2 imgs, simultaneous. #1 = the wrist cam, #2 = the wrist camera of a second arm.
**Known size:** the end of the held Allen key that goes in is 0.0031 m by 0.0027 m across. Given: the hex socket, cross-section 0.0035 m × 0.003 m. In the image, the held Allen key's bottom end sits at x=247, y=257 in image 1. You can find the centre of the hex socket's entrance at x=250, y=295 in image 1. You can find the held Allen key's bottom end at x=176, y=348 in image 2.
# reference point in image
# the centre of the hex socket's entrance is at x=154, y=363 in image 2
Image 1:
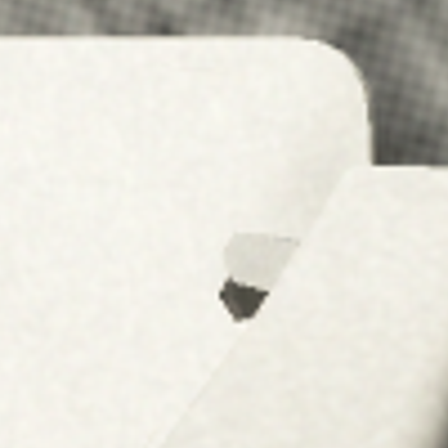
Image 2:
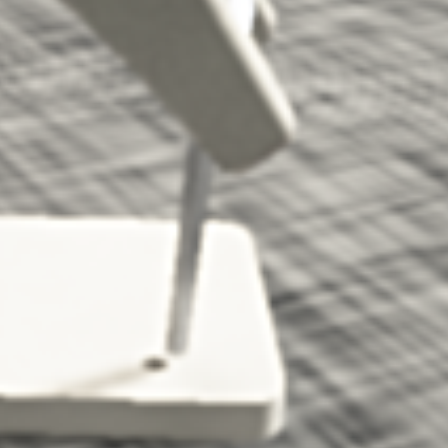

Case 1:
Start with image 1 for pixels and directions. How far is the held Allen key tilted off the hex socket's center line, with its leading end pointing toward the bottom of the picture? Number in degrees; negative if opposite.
2
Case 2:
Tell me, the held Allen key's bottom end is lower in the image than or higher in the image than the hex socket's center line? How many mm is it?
higher, 2.2 mm
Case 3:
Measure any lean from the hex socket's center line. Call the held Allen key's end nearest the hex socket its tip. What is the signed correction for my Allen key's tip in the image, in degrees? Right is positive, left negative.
21°
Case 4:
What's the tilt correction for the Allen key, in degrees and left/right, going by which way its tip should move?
21° right
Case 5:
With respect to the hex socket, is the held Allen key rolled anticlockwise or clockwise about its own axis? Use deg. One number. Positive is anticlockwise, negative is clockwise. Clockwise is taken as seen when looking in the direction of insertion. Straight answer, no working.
-6
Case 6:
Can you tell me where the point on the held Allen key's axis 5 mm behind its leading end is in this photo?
x=272, y=263
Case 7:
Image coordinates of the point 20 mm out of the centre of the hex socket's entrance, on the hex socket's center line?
x=199, y=331
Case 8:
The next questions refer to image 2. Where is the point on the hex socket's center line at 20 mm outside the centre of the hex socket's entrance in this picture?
x=163, y=205
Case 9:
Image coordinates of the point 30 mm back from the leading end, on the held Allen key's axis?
x=199, y=163
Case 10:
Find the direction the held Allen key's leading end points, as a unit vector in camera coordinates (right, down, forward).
[0.04, 0.69, 0.72]
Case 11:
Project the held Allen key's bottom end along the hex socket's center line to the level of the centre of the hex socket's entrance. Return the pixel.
x=175, y=365
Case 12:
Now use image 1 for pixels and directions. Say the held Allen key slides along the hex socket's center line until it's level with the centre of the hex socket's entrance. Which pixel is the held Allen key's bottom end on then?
x=252, y=254
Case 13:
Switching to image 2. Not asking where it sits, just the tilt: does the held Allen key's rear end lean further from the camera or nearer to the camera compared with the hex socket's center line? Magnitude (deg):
nearer, 21 deg
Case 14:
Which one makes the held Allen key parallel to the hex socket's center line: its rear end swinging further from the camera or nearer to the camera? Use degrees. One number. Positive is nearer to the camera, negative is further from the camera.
-21
